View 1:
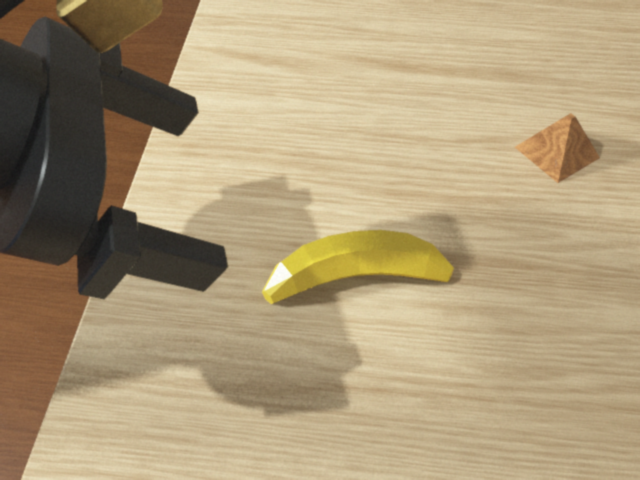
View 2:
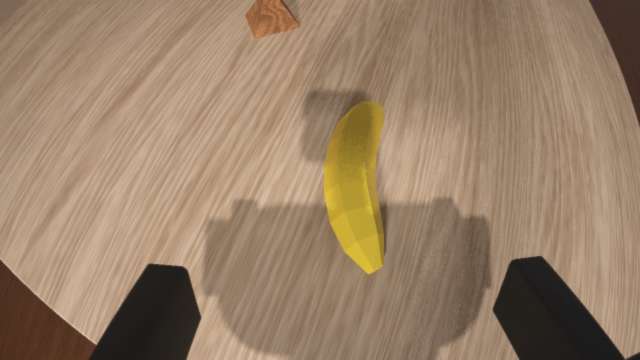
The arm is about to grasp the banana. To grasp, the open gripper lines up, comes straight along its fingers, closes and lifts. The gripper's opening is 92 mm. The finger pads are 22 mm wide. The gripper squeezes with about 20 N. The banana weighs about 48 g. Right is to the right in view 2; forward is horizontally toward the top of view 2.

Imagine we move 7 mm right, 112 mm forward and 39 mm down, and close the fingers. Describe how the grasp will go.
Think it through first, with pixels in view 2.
Open fingertips: [265, 90] and [430, 92]
Their height above the table: 48 mm
Way in: clear.
Between the pads: nothing. They close 18 mm to the side of it.
Answer: The fingers miss it, and close on air.

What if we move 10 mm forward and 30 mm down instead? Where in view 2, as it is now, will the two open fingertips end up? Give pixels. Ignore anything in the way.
[226, 278] and [459, 273]
